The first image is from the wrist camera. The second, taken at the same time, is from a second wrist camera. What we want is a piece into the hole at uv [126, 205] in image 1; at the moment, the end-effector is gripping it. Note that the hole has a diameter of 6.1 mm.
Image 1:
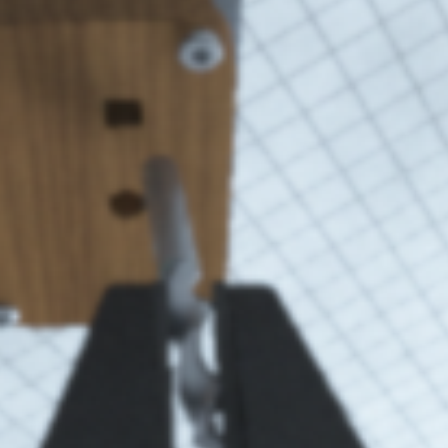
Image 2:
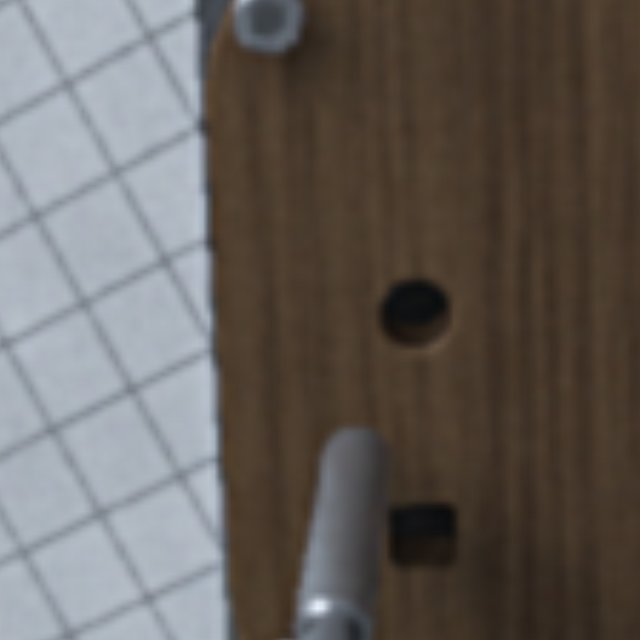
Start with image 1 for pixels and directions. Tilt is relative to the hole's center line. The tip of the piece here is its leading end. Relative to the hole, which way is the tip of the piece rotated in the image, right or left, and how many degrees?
Left, 4 degrees
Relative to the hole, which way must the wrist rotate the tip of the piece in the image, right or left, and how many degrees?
Right, 4 degrees
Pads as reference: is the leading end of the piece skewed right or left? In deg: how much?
Left, 4°
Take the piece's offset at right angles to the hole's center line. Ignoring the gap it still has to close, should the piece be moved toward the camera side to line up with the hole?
No
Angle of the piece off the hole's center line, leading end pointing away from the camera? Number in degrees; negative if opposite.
11
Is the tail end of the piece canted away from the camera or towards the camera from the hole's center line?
Towards
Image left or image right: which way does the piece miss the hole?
Image right
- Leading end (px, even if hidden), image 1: (158, 168)
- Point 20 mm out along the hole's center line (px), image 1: (128, 300)
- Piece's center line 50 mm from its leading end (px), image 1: (199, 386)
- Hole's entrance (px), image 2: (416, 315)
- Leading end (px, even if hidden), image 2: (358, 454)
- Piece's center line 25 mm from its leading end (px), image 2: (335, 617)
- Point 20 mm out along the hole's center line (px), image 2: (420, 382)
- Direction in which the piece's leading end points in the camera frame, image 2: [0.11, -0.42, 0.90]
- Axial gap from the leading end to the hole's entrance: 3.1 mm
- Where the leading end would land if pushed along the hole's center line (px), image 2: (359, 443)
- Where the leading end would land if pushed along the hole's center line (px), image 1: (158, 153)
